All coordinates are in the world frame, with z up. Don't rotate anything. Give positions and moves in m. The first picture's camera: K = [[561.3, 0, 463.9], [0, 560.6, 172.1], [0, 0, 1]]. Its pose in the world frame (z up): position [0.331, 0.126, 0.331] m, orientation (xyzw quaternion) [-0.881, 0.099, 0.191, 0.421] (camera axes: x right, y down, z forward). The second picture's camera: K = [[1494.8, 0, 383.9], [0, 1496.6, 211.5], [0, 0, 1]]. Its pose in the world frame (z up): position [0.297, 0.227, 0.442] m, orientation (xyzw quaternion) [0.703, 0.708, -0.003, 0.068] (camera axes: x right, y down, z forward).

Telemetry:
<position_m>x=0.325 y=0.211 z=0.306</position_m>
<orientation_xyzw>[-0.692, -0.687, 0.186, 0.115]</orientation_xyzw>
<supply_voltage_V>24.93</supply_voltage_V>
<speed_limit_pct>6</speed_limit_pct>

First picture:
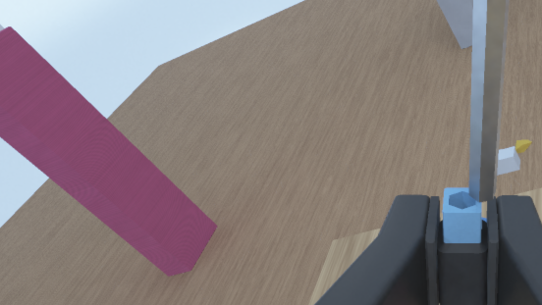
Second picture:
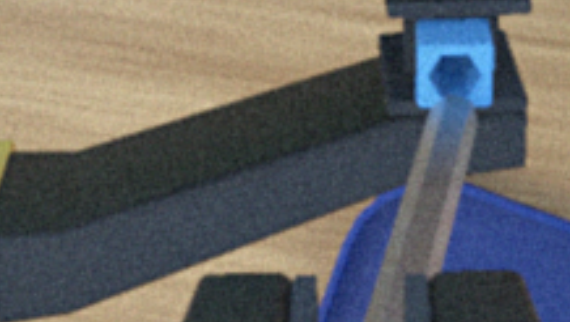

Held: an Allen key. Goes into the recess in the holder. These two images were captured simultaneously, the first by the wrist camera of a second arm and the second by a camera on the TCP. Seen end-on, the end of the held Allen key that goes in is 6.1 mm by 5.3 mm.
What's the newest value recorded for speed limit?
6%
